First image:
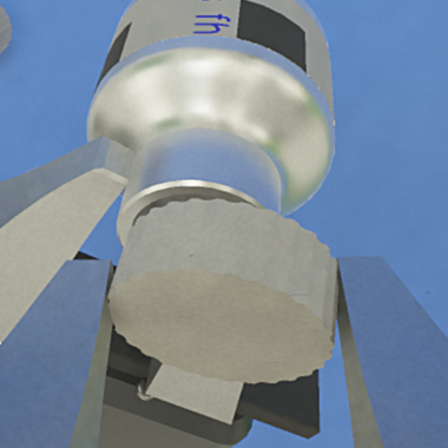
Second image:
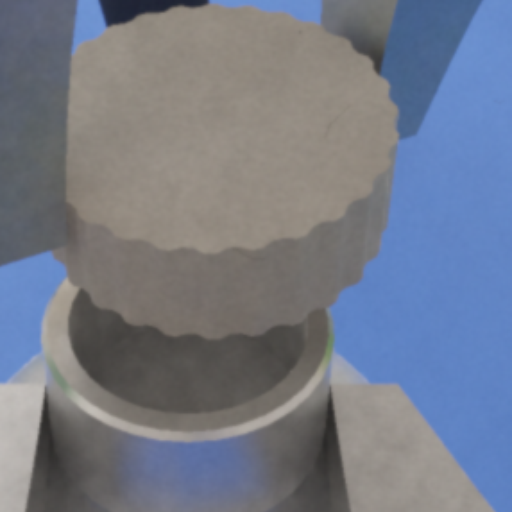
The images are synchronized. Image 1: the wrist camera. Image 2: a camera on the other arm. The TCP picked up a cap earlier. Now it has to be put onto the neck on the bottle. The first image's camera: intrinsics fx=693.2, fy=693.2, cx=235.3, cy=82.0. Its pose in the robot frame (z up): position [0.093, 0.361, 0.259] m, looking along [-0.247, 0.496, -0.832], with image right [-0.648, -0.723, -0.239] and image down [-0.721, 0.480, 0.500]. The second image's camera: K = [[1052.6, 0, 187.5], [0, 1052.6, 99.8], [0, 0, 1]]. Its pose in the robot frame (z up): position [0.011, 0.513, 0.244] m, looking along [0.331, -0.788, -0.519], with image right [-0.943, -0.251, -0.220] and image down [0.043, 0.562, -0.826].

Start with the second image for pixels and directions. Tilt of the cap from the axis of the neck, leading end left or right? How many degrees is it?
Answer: 2° right
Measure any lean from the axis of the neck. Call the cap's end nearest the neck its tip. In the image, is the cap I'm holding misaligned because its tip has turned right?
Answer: Yes
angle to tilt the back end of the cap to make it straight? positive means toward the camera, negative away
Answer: -8°
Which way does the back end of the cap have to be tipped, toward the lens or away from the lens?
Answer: Away from the lens
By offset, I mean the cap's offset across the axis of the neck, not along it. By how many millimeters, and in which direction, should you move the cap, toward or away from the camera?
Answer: 8.2 mm toward the camera
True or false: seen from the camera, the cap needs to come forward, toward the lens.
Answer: True
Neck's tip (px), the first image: (197, 239)
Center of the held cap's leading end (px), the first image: (231, 264)
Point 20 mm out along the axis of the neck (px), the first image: (183, 341)
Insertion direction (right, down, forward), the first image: [0.06, -0.63, 0.78]
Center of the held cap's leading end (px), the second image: (214, 197)
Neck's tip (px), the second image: (187, 318)
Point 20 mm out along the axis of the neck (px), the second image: (187, 158)
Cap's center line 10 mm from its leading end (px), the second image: (212, 126)
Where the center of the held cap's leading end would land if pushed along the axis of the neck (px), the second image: (213, 263)
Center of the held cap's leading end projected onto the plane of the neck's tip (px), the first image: (234, 221)
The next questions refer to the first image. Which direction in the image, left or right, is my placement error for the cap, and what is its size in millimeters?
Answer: Right, 6.2 mm
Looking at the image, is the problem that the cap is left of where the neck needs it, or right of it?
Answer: It's right of it.
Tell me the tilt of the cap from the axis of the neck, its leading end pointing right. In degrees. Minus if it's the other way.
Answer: 6
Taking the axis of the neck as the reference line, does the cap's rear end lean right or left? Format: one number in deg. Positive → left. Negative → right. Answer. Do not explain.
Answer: 6
